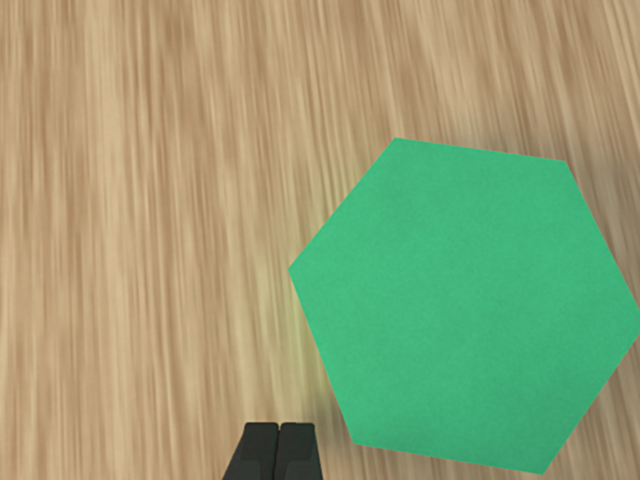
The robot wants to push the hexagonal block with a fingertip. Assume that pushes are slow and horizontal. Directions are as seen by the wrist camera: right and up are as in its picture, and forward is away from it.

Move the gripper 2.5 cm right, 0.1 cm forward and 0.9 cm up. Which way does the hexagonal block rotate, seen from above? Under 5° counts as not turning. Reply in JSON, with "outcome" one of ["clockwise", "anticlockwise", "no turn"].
{"outcome": "anticlockwise"}

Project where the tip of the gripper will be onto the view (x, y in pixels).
[390, 398]
